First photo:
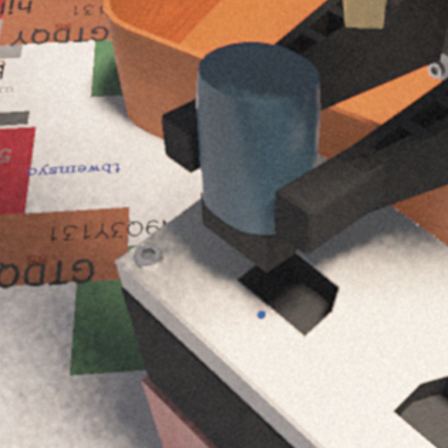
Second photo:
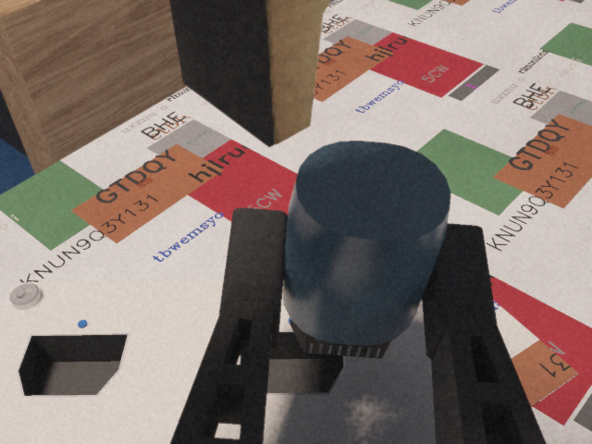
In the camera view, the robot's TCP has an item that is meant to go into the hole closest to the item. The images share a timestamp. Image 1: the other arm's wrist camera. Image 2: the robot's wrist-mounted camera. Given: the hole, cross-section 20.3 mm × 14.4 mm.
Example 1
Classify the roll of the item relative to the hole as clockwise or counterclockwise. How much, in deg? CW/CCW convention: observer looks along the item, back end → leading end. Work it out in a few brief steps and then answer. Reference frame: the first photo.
Across its leading end, its midline runs from [233, 248] to [281, 218]
Matched to the hole, that would run from [234, 249] to [280, 218]
So it's rolled about 1° clockwise
=> 1° clockwise
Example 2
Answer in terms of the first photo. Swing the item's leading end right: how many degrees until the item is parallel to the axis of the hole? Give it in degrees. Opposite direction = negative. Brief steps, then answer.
Leading end at [257, 233]
30 mm back along its center line: [258, 110]
If it were straight, that would be at [255, 130]
The difference has a component of 1.8 px right
At about 5.54 px/mm, that's 1.8 / 5.54 = 0.3 mm
Its back end leans asin(0.3 / 30) = 1° that way, so its leading end points left
=> 1
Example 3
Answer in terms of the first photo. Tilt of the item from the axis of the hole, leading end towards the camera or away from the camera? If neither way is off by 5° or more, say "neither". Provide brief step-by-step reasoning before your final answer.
If it were straight, the item would be seen about 37° from end-on
It's seen about 48° from end-on
Its back end leans 48 - 37 = 11° away from the camera, so its leading end points towards the camera
=> towards
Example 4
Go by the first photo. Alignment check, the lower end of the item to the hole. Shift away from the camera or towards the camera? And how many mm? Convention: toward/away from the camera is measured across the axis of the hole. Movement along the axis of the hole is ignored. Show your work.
The first photo: leading end at [257, 233], hole at [293, 287]
The second photo: leading end at [343, 322], hole at [291, 361]
Let g be the gap along the axis, d the offset away from the first photo's camera, and s the offset to the right in the first photo
s ≈ -7.9 mm
In the first photo it looks 11.1 mm out along the axis: 0.55 g + 0.83 d + 0.04 s = 11.1
In the second photo it looks 5.9 mm out along the axis: 0.58 g - 0.65 d - 0.49 s = 5.9
Solving: g = 10.9 mm, d = 6.6 mm
=> 6.6 mm towards
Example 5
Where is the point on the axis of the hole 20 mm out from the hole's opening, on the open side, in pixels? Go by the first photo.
[296, 231]
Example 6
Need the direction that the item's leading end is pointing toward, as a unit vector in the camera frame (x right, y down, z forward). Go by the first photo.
[-0.01, 0.69, 0.72]
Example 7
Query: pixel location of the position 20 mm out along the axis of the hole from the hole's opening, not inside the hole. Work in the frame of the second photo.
[284, 294]
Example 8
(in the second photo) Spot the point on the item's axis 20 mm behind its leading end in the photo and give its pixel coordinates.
[357, 260]
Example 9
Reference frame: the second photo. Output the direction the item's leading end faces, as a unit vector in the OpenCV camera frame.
[-0.06, 0.62, 0.78]
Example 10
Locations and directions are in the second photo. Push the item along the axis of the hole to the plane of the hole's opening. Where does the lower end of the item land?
[343, 357]
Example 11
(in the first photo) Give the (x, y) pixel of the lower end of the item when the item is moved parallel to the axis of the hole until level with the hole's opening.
[258, 262]
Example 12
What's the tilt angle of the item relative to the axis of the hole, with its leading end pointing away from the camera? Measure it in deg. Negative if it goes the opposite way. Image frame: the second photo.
9
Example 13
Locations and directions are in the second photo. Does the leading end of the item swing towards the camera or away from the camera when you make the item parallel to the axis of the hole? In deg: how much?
9° towards
